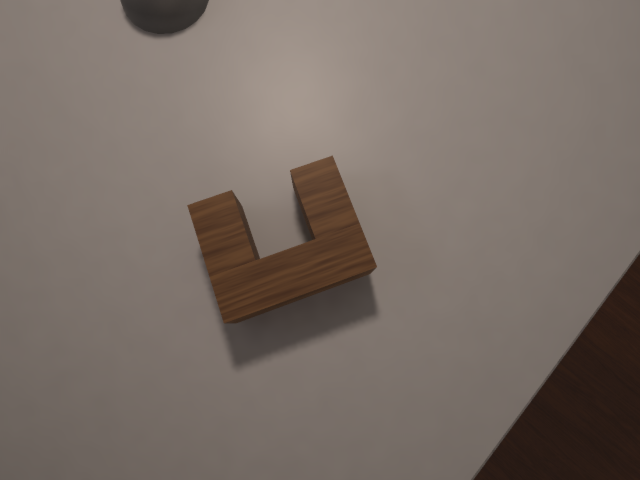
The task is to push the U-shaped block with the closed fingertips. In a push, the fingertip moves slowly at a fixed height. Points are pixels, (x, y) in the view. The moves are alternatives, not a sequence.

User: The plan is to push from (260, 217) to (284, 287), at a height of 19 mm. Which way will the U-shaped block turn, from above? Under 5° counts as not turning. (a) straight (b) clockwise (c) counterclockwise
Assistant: c

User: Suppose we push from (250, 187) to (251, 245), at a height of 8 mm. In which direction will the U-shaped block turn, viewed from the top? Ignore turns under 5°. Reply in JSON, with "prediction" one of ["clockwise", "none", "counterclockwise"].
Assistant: {"prediction": "counterclockwise"}

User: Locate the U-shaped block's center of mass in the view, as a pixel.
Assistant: (285, 248)
